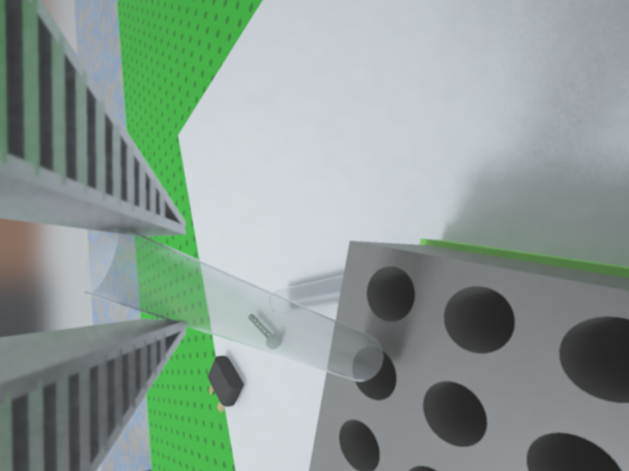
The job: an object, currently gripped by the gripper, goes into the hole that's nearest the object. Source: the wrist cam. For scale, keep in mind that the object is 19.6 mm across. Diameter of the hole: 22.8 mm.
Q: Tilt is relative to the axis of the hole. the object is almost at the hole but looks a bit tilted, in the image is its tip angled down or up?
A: its tip is angled down.

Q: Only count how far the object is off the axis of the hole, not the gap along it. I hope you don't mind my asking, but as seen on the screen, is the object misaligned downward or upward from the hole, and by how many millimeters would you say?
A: Upward, 6.8 mm

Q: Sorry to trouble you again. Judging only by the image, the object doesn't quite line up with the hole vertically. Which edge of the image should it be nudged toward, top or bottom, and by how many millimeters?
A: Bottom, 6.8 mm

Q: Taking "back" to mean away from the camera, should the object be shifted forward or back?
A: back

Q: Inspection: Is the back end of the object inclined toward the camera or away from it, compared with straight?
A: The back end is inclined 11° toward the camera.

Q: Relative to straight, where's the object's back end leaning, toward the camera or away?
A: It's leaning toward the camera.

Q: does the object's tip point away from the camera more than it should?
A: yes
